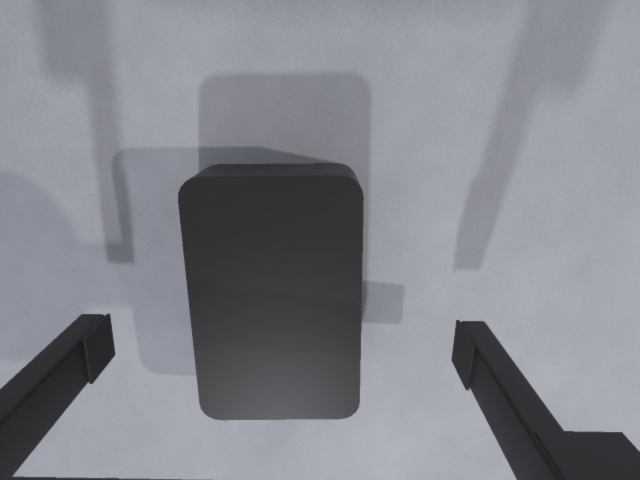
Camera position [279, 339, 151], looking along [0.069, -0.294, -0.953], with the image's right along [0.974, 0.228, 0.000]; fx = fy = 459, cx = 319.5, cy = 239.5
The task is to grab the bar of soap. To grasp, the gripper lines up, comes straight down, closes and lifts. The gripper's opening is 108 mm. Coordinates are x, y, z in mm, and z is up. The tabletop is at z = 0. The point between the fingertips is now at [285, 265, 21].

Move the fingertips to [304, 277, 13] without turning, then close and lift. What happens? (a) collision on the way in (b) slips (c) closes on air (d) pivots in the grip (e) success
e

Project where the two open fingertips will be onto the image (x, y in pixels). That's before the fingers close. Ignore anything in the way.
[185, 302] and [514, 308]

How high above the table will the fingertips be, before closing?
13 mm
